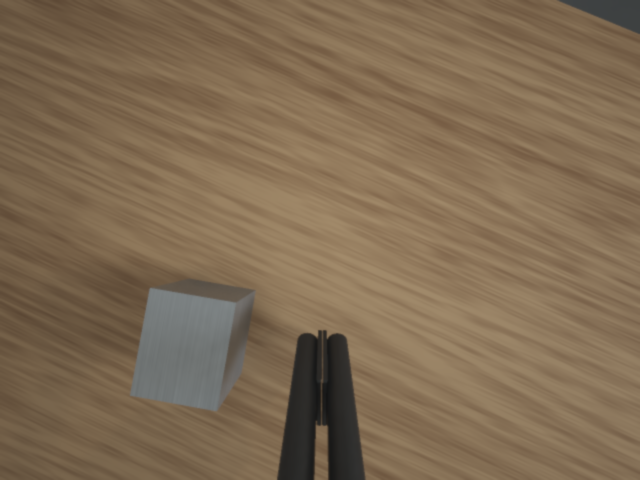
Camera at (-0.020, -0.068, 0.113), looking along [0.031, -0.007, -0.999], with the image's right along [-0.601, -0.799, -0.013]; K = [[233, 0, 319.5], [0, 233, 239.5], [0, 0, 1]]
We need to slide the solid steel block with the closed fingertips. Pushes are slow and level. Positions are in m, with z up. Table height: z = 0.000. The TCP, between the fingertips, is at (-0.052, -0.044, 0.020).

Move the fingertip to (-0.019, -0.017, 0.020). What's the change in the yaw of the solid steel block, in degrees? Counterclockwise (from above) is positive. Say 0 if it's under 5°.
15

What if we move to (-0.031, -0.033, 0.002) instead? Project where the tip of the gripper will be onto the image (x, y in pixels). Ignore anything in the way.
(276, 309)

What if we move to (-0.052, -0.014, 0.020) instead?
(261, 395)
